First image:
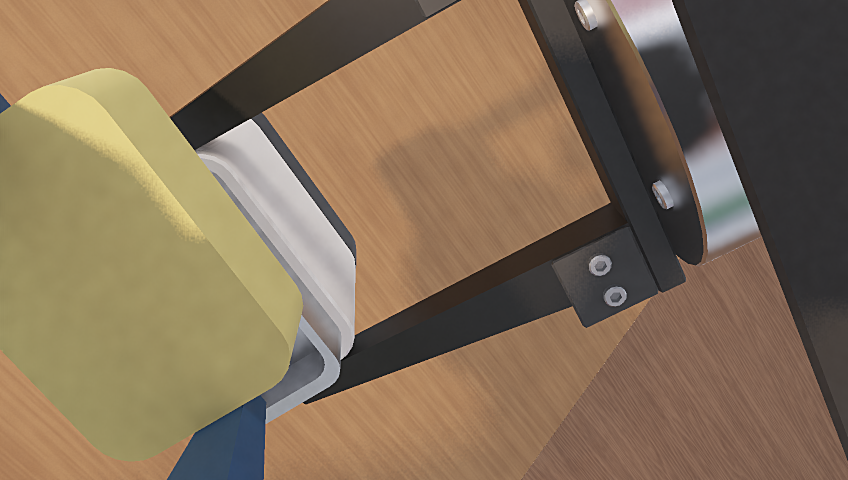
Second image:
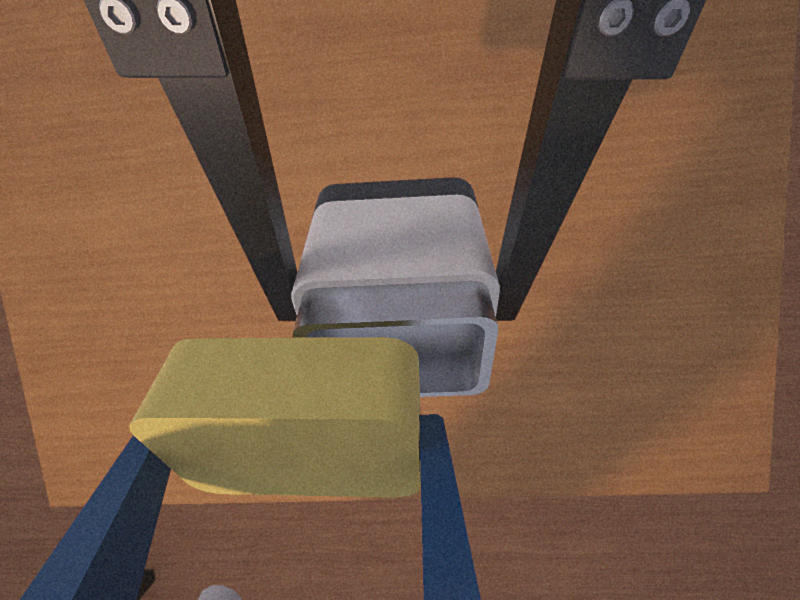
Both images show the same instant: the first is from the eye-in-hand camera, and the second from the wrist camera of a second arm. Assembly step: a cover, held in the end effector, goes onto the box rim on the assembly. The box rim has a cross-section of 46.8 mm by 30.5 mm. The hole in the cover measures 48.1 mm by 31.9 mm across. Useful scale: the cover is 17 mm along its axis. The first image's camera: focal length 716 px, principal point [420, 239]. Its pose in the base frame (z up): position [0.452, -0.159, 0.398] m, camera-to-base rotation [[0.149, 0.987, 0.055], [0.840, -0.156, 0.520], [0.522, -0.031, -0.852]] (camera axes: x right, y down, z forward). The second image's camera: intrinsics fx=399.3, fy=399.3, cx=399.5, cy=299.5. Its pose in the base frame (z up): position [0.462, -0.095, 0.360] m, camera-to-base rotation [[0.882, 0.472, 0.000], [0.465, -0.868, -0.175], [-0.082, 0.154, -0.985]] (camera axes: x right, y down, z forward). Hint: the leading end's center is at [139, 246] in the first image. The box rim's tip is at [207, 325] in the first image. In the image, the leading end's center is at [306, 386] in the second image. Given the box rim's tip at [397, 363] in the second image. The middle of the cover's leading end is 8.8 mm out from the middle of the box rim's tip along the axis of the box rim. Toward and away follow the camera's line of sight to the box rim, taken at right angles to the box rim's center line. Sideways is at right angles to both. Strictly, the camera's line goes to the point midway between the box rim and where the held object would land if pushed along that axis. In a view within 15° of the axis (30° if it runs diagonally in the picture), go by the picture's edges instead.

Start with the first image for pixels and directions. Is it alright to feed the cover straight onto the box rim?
Not yet. Swing the cover's rear end 2.6° right, pivoting on its leading end. Shift the cover 16 mm right and 13 mm away from the camera. Then guide it straight on.
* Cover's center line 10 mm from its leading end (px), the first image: [117, 271]
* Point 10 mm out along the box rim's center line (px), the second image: [397, 398]
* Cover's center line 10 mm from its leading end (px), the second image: [296, 427]
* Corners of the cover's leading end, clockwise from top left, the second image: [161, 337], [417, 335], [420, 424], [224, 423]
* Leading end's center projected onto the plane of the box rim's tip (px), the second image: [312, 355]
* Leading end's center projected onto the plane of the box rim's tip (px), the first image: [153, 227]

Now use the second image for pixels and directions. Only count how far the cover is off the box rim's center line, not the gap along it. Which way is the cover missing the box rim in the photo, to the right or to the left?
It's missing it to the left.

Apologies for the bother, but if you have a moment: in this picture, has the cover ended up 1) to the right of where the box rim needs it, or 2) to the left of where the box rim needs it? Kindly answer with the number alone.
2
